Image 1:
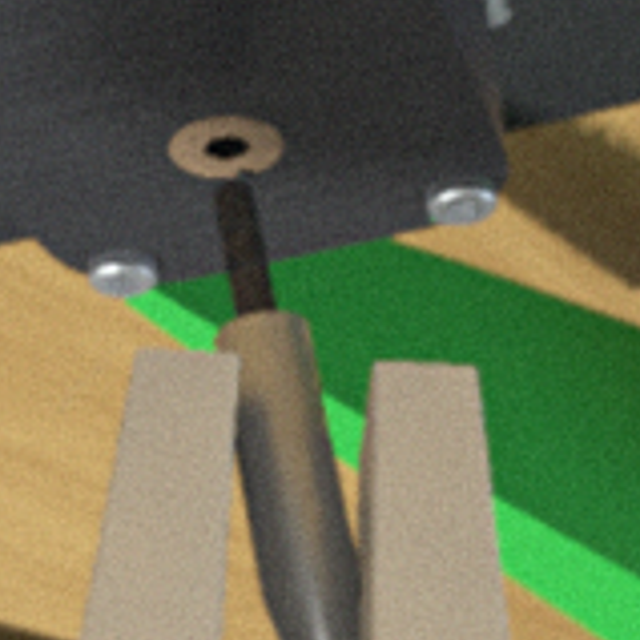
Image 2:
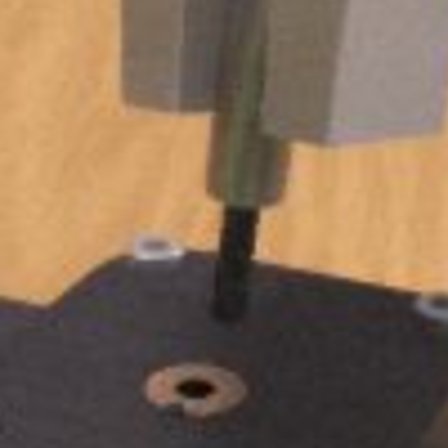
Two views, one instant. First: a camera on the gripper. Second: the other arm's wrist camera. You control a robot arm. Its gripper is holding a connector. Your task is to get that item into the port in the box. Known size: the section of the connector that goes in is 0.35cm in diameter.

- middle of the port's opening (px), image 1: (226, 147)
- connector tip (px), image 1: (231, 188)
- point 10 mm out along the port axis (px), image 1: (231, 246)
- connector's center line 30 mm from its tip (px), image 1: (297, 518)
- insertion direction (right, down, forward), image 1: [-0.08, -0.88, 0.47]
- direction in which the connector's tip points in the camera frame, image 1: [-0.20, -0.86, 0.46]
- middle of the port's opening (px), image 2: (195, 388)
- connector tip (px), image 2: (226, 318)
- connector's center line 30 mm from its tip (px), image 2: (268, 24)
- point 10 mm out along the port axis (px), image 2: (197, 297)
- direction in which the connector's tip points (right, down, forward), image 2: [-0.09, 0.82, 0.57]
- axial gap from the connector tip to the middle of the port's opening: 6.5 mm
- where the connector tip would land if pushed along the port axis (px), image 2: (224, 376)
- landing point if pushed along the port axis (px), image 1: (228, 123)
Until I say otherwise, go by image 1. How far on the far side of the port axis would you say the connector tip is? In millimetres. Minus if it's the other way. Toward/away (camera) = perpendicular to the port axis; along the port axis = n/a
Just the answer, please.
-4.0
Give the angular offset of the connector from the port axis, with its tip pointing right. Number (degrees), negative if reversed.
-7
